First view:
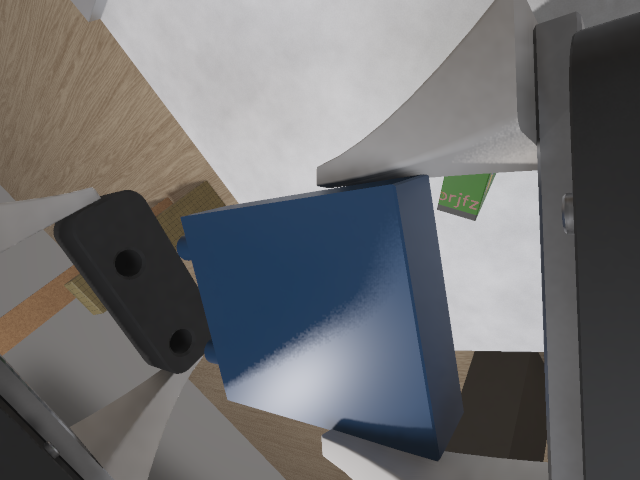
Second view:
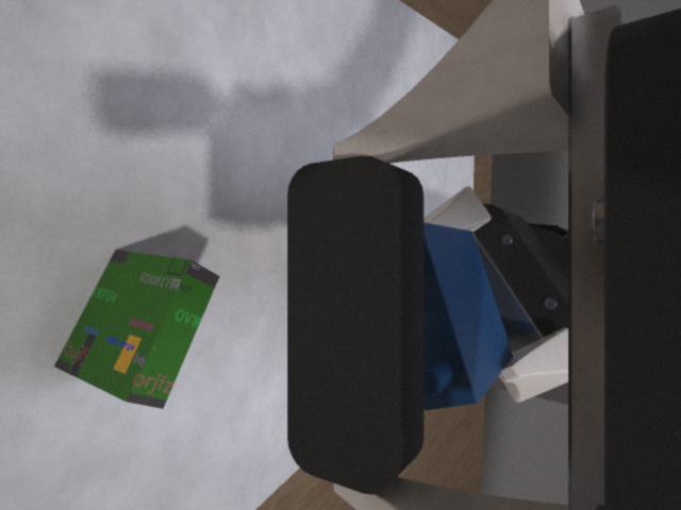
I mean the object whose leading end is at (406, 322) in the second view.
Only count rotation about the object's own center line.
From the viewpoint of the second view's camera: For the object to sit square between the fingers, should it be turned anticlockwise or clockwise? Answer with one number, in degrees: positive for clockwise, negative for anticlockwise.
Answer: -15

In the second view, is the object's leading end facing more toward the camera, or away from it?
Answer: toward
